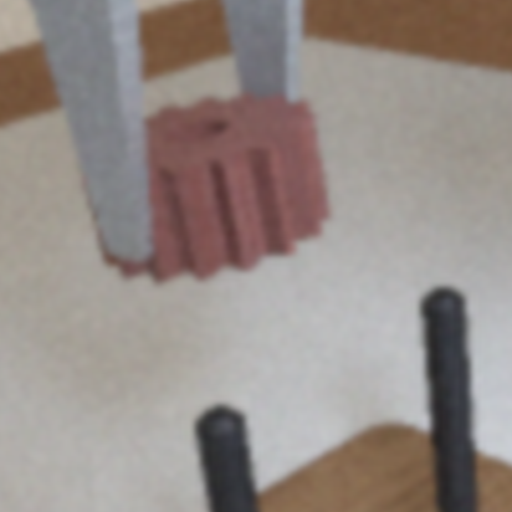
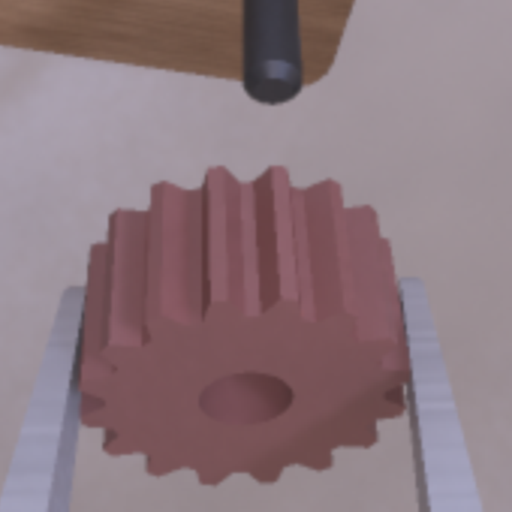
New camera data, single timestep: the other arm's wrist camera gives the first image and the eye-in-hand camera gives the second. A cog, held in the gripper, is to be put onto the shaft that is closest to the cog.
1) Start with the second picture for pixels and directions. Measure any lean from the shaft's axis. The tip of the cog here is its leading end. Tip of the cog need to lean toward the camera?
No

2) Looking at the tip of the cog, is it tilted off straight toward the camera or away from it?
Toward

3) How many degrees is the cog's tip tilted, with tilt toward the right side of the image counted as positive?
-1.9°

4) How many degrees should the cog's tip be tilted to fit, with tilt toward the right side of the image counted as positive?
1.9°

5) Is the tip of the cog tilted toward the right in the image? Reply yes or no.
no

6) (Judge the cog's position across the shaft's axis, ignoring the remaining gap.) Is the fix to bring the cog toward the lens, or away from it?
Away from the lens, 1.4 mm.

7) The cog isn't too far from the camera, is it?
No, it isn't.

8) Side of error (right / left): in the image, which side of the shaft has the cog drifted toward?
Left

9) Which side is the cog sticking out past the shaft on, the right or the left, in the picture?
left

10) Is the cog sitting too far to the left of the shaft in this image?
Yes
